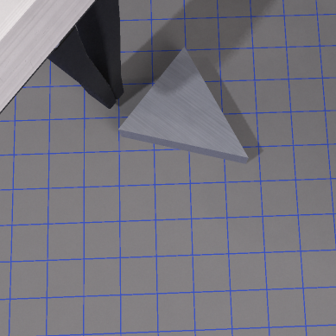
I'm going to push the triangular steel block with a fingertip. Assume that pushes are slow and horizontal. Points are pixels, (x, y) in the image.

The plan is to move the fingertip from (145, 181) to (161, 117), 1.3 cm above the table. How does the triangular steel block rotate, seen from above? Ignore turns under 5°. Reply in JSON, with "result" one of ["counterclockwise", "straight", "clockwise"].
{"result": "clockwise"}
